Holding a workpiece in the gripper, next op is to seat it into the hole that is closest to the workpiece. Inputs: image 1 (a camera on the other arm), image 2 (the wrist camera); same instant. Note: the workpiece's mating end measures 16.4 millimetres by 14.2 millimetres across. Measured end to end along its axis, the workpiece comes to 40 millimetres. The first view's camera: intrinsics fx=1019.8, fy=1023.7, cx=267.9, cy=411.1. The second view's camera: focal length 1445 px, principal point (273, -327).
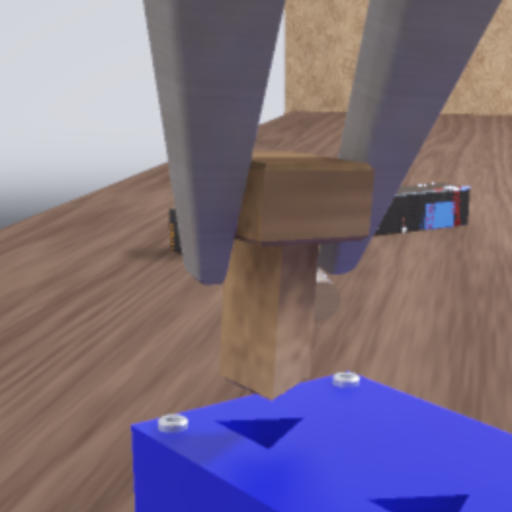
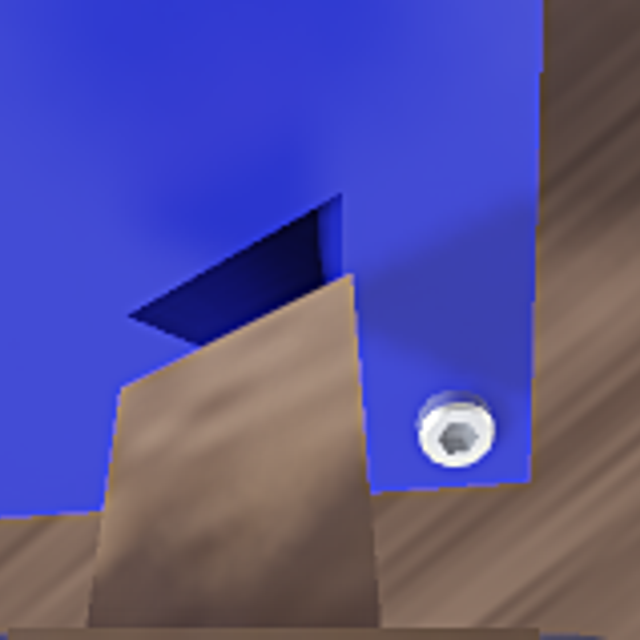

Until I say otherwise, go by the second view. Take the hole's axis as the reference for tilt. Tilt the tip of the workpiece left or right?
Left
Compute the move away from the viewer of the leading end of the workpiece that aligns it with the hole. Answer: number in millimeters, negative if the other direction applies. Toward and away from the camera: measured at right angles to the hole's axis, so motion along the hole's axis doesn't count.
1.0
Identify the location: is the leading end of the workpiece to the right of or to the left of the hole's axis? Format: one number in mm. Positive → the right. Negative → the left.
-0.3
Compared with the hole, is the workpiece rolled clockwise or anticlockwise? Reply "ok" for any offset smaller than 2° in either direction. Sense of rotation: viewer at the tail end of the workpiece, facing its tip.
ok
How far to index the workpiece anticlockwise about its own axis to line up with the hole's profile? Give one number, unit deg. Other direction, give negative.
1
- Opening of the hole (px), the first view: (262, 428)
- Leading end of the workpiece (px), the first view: (267, 388)
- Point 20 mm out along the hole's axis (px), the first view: (262, 321)
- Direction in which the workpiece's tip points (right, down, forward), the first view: [-0.06, 0.95, 0.31]
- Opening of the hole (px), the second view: (271, 307)
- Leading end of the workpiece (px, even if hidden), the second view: (273, 377)
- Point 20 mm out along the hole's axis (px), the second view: (294, 549)
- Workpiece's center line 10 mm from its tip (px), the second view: (273, 504)
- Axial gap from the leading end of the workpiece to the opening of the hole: 7.9 mm
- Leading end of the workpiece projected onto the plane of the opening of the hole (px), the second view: (266, 295)
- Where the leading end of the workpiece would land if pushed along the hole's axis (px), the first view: (266, 429)
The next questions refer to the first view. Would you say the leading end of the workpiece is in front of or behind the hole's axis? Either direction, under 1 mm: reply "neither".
neither
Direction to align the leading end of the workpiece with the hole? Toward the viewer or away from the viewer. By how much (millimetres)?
0.6 mm away
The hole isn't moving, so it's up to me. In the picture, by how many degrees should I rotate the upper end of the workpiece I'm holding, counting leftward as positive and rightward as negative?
3°
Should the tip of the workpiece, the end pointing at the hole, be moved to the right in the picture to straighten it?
Yes
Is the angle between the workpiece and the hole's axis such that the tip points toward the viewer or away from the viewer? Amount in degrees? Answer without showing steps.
2° toward
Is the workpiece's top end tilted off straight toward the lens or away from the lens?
Away from the lens, 2 degrees.
